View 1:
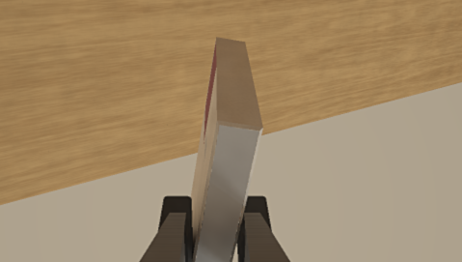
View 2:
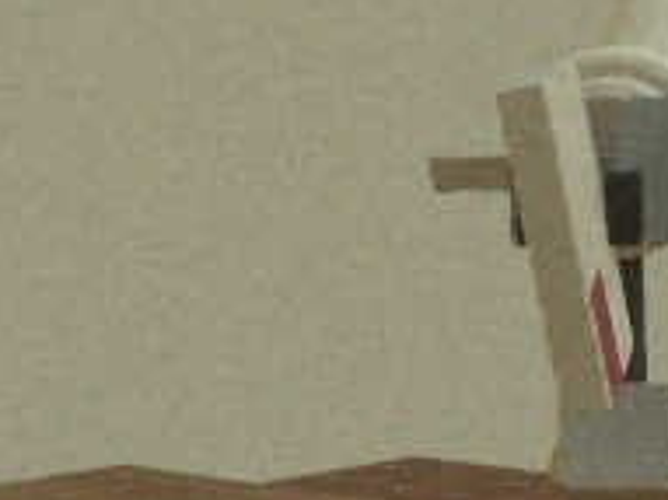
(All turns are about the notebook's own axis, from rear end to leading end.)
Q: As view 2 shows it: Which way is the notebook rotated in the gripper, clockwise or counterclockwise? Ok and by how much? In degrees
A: counterclockwise, 9°

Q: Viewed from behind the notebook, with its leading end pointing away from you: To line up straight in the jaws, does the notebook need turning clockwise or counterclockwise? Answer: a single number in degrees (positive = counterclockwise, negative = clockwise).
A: 9

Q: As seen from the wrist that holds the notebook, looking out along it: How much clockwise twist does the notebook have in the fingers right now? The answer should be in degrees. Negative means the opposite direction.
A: 9
